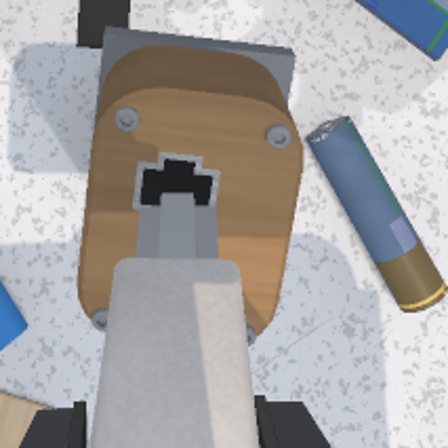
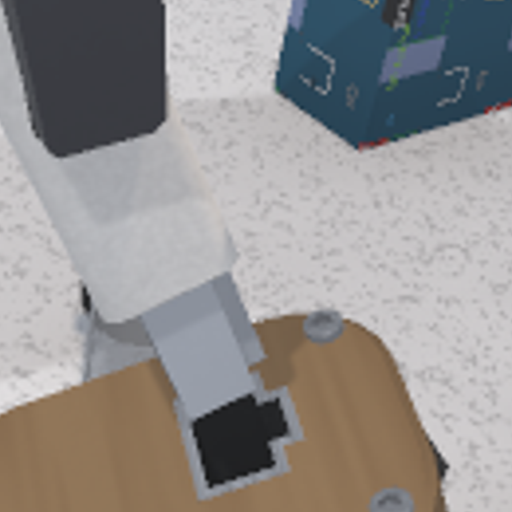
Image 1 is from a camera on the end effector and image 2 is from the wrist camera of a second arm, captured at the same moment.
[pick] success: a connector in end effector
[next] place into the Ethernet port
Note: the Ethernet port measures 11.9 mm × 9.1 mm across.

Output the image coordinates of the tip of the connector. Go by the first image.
(178, 223)

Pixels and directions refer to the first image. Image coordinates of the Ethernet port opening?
(176, 190)

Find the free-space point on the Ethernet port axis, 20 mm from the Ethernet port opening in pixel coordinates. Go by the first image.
(179, 272)

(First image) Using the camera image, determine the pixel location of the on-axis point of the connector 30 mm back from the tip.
(175, 397)

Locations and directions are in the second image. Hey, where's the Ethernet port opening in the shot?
(229, 434)

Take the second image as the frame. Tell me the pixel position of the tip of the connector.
(204, 369)

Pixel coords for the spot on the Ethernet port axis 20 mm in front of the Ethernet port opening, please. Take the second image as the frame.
(168, 286)

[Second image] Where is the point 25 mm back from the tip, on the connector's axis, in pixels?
(107, 161)

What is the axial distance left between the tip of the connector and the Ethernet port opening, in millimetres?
9.2 mm

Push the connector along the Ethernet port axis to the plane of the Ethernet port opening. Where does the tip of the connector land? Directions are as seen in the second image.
(230, 434)

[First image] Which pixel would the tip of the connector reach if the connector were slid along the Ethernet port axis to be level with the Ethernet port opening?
(176, 189)

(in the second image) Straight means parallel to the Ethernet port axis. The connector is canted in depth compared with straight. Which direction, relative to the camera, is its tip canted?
Toward the camera

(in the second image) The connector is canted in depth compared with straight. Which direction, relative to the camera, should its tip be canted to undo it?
Away from the camera

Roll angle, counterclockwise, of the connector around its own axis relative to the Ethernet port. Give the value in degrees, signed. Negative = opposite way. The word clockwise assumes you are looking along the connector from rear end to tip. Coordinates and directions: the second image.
8

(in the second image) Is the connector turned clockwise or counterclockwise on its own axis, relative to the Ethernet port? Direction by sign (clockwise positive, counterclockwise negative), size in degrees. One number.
-8

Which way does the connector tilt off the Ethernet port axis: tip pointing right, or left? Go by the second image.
right

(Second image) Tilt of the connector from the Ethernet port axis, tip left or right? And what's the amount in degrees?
right, 2 degrees

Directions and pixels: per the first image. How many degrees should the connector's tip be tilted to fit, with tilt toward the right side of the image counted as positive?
-2°
